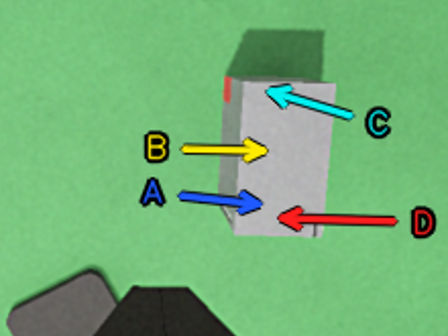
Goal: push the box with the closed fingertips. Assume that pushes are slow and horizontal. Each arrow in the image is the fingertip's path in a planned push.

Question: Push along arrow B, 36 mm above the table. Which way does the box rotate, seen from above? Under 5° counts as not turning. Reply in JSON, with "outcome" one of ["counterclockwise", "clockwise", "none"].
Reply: {"outcome": "none"}
